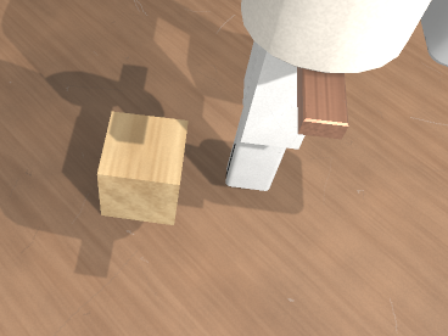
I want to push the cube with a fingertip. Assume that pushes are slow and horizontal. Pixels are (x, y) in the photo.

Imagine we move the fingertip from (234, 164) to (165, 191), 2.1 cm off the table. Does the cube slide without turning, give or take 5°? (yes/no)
no

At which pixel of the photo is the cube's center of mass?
(143, 169)

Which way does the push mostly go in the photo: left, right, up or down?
left
